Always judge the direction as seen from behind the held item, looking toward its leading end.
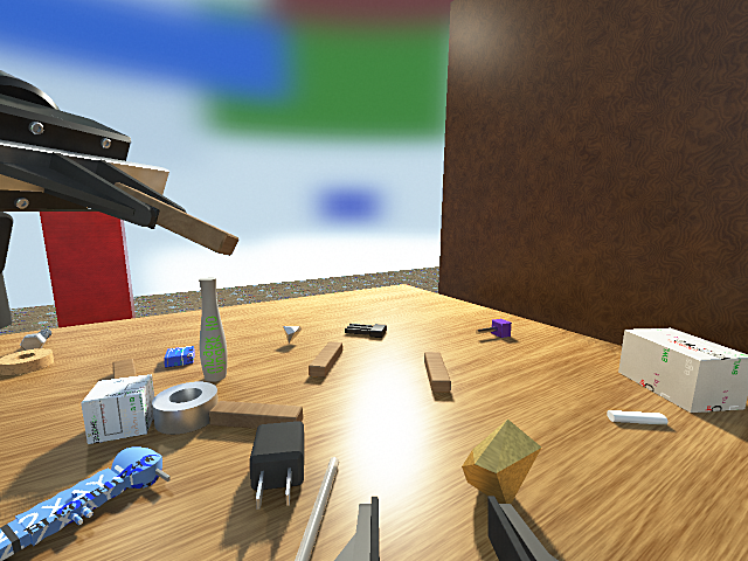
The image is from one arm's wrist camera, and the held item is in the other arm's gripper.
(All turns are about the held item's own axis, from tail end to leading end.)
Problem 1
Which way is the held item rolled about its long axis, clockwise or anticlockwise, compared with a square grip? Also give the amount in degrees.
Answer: 14° anticlockwise
